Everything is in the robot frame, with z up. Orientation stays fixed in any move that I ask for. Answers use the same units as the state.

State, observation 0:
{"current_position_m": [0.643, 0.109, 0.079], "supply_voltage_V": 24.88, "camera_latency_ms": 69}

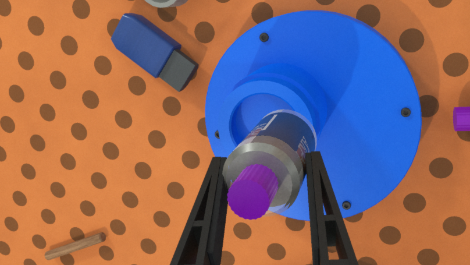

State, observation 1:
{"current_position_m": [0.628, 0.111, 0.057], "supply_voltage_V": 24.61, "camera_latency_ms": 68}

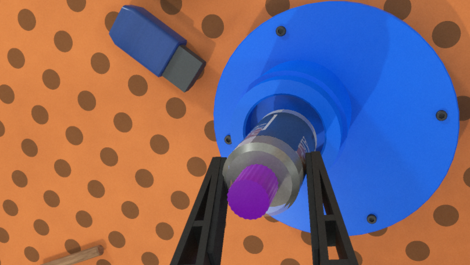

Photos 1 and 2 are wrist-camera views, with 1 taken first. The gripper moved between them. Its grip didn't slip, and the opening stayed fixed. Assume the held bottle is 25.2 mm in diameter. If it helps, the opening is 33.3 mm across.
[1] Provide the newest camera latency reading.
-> 68 ms

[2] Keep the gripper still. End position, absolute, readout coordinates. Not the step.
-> [0.628, 0.111, 0.057]
